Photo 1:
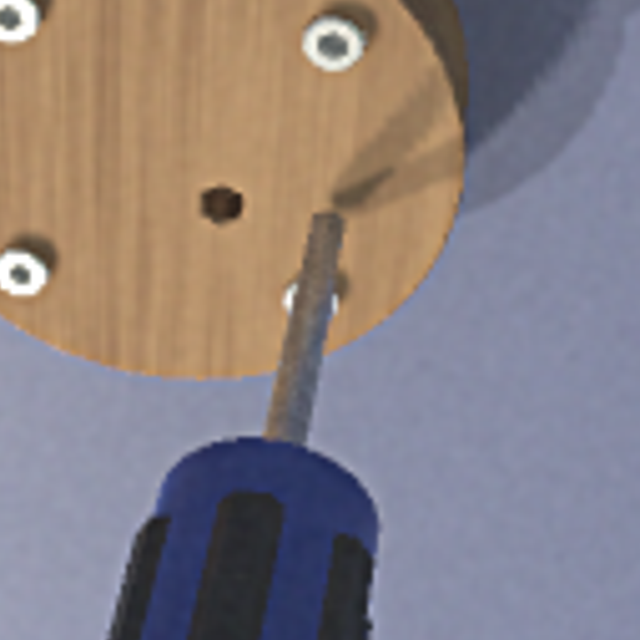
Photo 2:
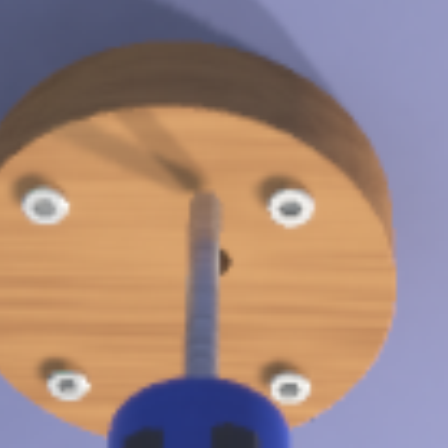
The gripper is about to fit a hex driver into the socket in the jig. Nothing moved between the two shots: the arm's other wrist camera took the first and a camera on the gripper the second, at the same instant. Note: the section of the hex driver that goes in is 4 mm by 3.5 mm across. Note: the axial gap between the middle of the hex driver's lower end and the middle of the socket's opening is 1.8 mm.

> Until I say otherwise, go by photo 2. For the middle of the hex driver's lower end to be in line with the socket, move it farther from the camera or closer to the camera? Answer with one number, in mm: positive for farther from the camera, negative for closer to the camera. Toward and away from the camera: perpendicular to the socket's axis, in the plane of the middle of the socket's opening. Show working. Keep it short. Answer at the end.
Photo 2: tip at (205, 200), socket at (212, 261)
Photo 1: tip at (328, 223), socket at (223, 205)
Let g be the gap along the axis, d the offset away from photo 2's camera, and s the offset to the right in photo 2
s ≈ -1.7 mm
In photo 2 it looks -7.6 mm out along the axis: 0.61 g + 0.79 d + 0.01 s = -7.6
In photo 1 it looks 10.9 mm across the axis (right is positive): -1.0 d + 0.03 s = 10.9
Solving: g = 1.8 mm, d = -11.0 mm
So: 11.0

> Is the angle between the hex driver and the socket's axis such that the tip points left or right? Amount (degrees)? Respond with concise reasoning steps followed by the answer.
Tip at (205, 200)
30 mm back along its center line: (200, 365)
If it were straight, that would be at (188, 357)
The difference has a component of 13.1 px right
At about 9.01 px/mm, that's 13.1 / 9.01 = 1.5 mm
Its tail end leans asin(1.5 / 30) = 3° that way, so its tip points left
So: Left, 3°

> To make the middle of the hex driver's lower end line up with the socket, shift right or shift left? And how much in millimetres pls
Right, 1.7 mm

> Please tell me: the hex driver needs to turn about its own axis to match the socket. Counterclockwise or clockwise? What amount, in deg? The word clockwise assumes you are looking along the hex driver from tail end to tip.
Hard to tell from this view: somewhere between 7° clockwise and 26° counterclockwise. A closer look or another angle would help.

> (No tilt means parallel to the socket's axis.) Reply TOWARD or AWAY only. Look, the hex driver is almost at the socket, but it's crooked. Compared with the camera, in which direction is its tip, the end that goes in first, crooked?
TOWARD

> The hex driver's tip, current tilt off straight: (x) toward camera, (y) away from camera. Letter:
x

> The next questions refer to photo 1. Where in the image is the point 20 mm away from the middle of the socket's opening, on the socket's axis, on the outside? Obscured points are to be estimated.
(196, 325)

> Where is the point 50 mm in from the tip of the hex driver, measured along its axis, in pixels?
(252, 595)

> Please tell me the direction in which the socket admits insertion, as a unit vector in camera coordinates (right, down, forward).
[0.12, -0.74, 0.66]

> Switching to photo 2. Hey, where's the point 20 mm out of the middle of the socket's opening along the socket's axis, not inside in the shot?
(202, 361)

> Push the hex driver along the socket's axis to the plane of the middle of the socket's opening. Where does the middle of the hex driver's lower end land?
(206, 192)

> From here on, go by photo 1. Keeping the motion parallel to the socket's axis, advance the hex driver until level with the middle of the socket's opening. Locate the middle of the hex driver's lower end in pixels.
(330, 213)

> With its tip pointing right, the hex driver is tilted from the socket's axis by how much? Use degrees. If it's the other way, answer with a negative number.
2

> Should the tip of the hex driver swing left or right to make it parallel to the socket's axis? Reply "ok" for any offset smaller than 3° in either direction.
ok
